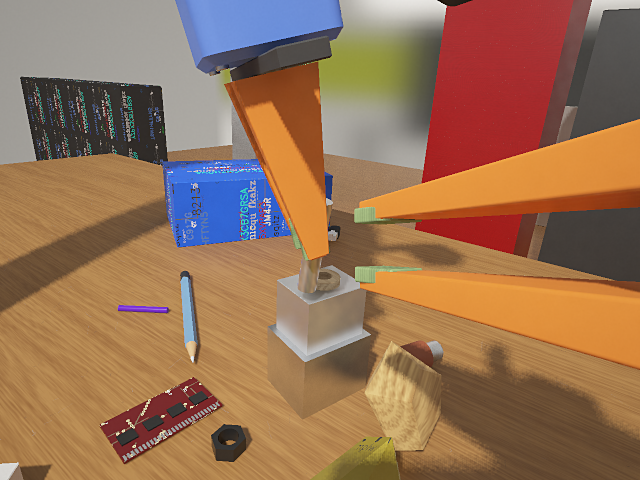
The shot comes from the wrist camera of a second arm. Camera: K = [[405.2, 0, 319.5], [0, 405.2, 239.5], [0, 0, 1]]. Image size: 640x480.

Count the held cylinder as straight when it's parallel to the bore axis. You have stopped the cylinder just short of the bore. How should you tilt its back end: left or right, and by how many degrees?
Left, 7°
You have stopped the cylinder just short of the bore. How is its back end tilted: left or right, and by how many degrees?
Right, 7°
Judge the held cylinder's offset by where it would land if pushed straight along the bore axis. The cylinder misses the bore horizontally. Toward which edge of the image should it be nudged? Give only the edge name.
right
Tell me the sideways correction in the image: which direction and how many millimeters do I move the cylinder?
Right, 9 mm
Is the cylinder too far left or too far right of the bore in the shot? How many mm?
Left, 9 mm
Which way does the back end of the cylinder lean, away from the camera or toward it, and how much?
Toward the camera, 6 degrees.
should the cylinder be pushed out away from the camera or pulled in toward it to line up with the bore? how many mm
pushed out away from the camera, 24 mm
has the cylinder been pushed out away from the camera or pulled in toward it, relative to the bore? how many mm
pulled in toward the camera, 24 mm
